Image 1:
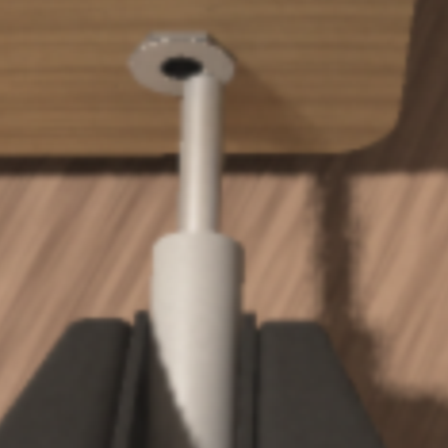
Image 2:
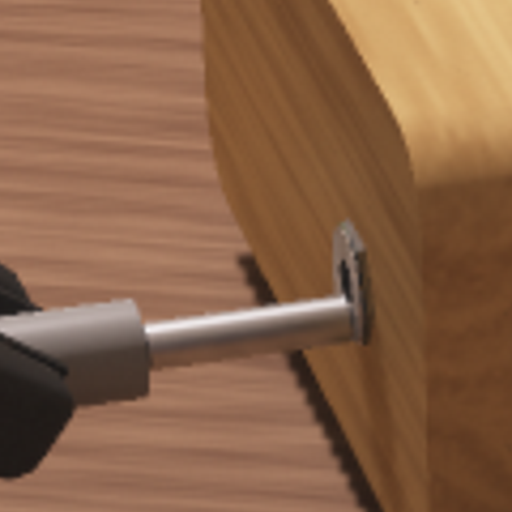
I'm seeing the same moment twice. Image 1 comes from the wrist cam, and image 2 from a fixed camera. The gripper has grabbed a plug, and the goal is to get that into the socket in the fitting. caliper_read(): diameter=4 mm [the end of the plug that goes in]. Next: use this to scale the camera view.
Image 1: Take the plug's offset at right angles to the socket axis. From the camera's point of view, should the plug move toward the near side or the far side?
Toward the near side.
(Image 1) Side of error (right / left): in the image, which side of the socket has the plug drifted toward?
Right
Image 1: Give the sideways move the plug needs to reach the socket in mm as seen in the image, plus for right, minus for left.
-2.2 mm
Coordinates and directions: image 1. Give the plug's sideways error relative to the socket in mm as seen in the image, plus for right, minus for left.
+2.2 mm
